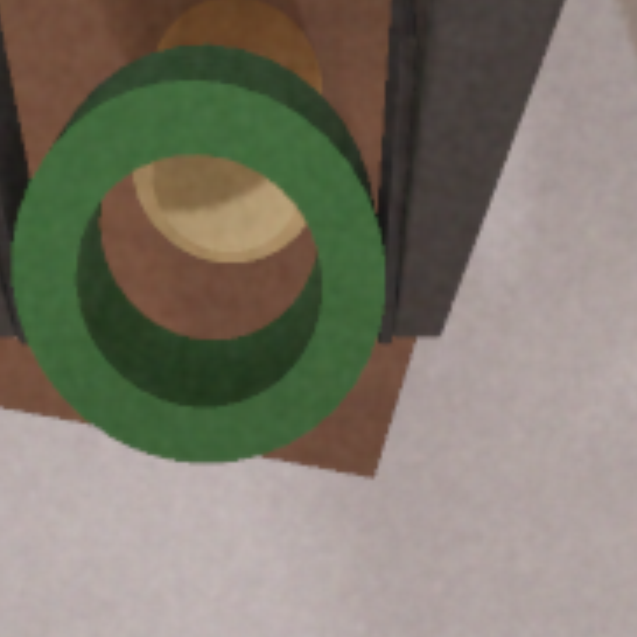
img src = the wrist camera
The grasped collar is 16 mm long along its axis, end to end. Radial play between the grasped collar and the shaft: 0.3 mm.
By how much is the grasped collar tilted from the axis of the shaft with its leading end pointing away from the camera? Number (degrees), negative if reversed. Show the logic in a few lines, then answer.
Leading end at (209, 230)
10 mm back along its center line: (203, 265)
If it were straight, that would be at (203, 285)
The difference has a component of 19.7 px nearer to the camera
At about 12.2 px/mm, that's 19.7 / 12.2 = 1.6 mm
Its tail end leans asin(1.6 / 10) = 9° that way, so its leading end points further from the camera
Final answer: +9
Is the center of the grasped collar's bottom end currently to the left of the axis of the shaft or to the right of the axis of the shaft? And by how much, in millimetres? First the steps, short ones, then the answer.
Leading end at (209, 230), shaft at (226, 178)
Gap along the axis ≈ 12.7 mm
Pushed straight on, it lands at (217, 169)
Its miss has a component of 10.7 px to the left
Scale that way ≈ 11.04 px/mm
Offset = 10.7 / 11.04 = 1.0 mm
Final answer: 1.0 mm left
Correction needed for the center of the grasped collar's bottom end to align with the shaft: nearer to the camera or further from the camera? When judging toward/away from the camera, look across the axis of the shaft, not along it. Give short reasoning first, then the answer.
Leading end at (209, 230), shaft at (226, 178)
Gap along the axis ≈ 12.7 mm
Pushed straight on, it lands at (217, 169)
Its miss has a component of 7.1 px nearer to the camera
Scale that way ≈ 11.14 px/mm
Offset = 7.1 / 11.14 = 0.6 mm
Final answer: Further
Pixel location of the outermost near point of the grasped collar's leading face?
(230, 46)
